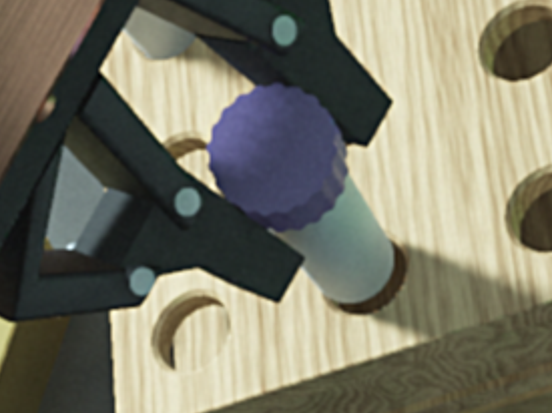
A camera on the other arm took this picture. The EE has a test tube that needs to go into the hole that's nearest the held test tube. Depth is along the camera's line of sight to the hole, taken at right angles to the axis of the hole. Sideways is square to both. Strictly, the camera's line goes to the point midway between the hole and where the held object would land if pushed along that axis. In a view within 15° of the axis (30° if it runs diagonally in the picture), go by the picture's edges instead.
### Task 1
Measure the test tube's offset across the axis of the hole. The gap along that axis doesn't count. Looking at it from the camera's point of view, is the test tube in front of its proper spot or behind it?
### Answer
behind
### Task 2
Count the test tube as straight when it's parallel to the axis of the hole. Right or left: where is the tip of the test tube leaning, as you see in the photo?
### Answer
left
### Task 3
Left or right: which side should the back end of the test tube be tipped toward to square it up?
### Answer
Left
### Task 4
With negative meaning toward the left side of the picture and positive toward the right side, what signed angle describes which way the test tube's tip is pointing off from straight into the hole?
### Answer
-2.6°
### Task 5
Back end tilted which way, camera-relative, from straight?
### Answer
Toward the camera.
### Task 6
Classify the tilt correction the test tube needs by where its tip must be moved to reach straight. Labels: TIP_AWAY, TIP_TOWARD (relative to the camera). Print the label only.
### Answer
TIP_TOWARD
